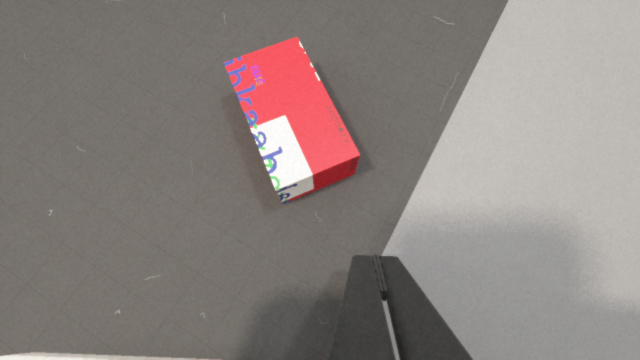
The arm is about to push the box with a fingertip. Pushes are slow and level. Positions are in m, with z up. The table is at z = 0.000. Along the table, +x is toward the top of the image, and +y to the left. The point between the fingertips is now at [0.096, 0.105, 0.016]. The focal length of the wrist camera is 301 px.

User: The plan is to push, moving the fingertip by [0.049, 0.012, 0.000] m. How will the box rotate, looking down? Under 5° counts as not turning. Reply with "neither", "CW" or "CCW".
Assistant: CCW

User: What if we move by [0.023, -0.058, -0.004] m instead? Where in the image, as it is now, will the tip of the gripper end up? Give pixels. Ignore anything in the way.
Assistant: [522, 197]
